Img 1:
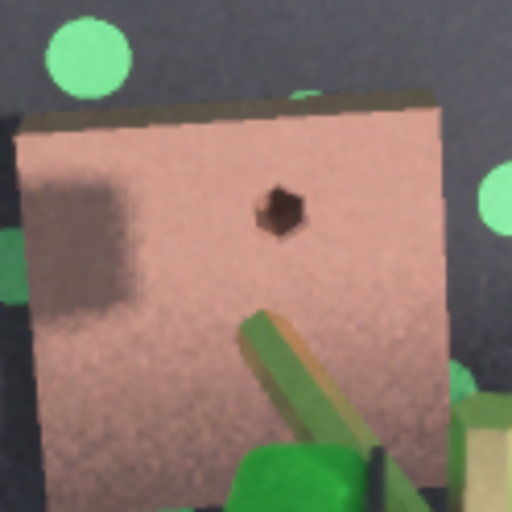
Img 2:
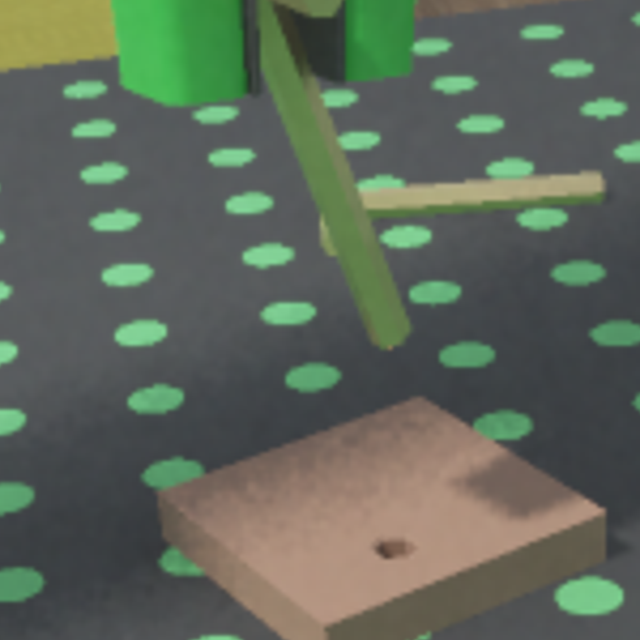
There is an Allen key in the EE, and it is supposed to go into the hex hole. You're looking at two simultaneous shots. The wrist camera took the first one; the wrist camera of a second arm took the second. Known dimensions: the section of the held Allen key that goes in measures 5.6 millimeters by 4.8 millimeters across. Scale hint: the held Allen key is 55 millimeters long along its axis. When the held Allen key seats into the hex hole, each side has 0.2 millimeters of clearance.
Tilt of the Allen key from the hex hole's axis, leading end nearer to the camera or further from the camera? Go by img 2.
further
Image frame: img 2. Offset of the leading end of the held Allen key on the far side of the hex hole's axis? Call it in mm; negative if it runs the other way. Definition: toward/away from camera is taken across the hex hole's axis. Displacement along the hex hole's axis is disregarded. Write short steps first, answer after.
Img 2: leading end at (392, 337), hex hole at (395, 545)
Img 1: leading end at (261, 332), hex hole at (277, 214)
Let g be the gap along the axis, d the offset away from img 2's camera, and s the offset to the right in img 2
s ≈ 1.4 mm
In img 2 it looks 27.0 mm out along the axis: 0.86 g + 0.5 d = 27.0
In img 1 it looks 11.3 mm out along the axis: 0.36 g + 0.81 d - 0.46 s = 11.3
Solving: g = 30.8 mm, d = 1.1 mm
Final answer: 1.1
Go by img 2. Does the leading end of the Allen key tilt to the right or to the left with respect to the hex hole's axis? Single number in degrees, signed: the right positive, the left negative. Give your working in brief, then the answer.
Leading end at (392, 337)
30 mm back along its center line: (312, 134)
If it were straight, that would be at (378, 107)
The difference has a component of 66.6 px to the left
At about 8.19 px/mm, that's 66.6 / 8.19 = 8.1 mm
Its rear end leans asin(8.1 / 30) = 16° that way, so its leading end points to the right
Final answer: 16
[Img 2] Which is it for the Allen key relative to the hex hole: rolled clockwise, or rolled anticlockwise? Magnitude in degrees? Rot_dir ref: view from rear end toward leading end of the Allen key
2° clockwise
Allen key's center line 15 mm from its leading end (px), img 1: (311, 404)
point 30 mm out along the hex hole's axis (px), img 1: (279, 326)
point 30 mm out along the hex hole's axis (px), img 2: (382, 346)
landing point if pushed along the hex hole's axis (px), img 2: (405, 540)
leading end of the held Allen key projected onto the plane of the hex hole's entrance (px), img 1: (262, 217)
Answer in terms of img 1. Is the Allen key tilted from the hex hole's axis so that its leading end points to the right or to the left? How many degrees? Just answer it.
17° left
